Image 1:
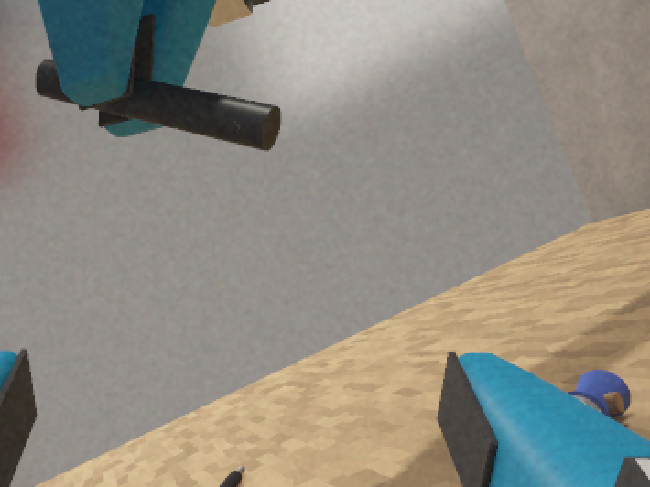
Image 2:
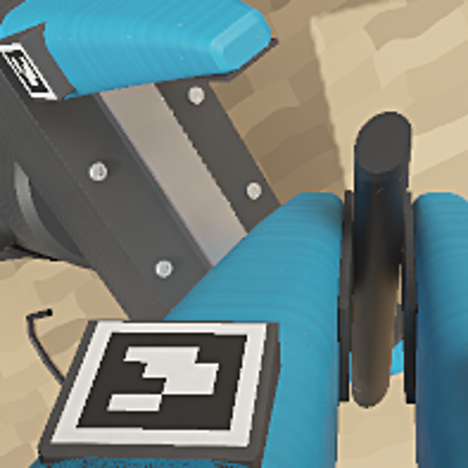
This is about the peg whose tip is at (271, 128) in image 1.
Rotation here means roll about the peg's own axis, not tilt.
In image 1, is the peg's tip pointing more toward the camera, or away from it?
toward
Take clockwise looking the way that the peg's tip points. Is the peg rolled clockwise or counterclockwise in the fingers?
clockwise
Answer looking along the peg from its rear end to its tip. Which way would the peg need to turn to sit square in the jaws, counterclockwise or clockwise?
counterclockwise
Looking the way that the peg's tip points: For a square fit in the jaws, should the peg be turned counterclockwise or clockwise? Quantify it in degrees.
counterclockwise, 20 deg
